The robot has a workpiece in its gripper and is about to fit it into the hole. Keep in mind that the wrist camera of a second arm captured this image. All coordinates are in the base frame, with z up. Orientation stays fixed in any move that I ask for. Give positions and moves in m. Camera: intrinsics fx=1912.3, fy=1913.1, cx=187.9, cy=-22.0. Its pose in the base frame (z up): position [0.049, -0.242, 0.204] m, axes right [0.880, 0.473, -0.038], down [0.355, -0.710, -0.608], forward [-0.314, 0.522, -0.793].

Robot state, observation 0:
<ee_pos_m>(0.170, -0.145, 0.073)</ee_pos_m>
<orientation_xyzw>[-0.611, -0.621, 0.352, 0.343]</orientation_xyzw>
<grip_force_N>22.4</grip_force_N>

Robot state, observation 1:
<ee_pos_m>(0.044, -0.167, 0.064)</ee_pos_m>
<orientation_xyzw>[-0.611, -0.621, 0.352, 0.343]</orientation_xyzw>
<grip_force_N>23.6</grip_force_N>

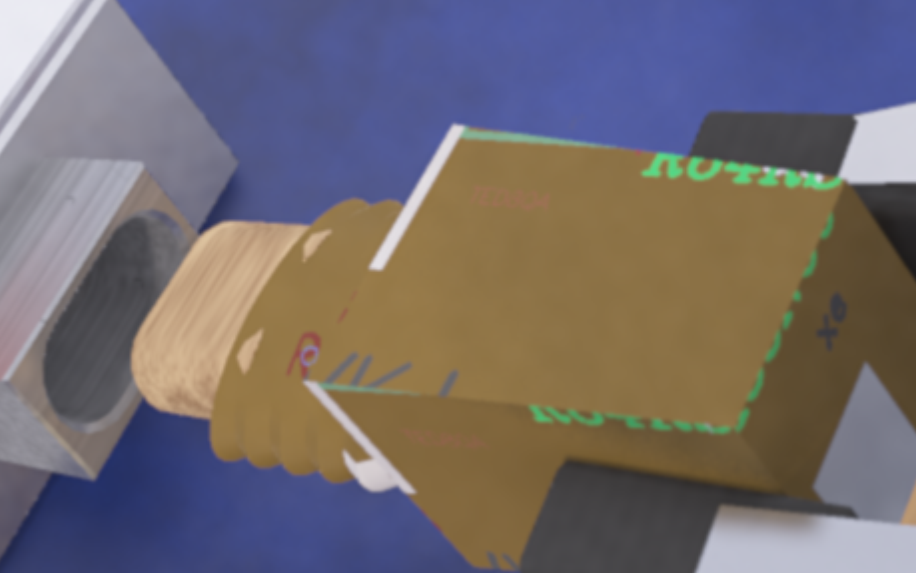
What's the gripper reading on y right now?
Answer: -0.167

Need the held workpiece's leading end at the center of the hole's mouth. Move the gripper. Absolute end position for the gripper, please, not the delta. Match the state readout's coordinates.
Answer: (0.036, -0.170, 0.061)
